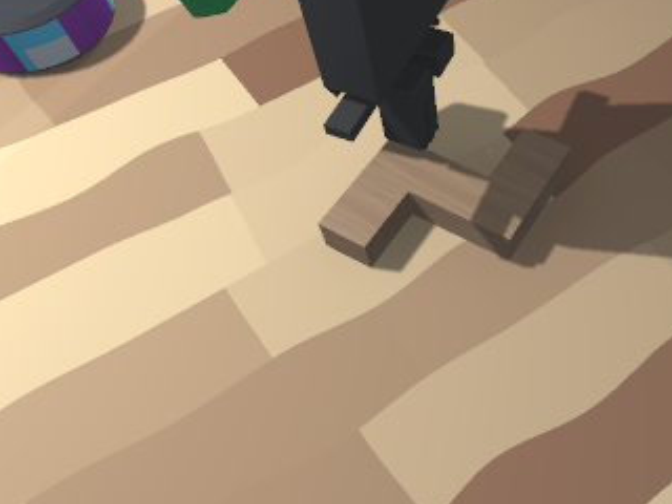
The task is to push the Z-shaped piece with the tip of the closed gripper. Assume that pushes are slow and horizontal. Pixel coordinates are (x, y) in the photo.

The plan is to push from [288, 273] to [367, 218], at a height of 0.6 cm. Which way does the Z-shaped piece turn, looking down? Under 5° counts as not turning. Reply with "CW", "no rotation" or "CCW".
CW

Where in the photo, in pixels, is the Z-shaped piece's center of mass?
[449, 196]

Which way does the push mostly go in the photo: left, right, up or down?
right
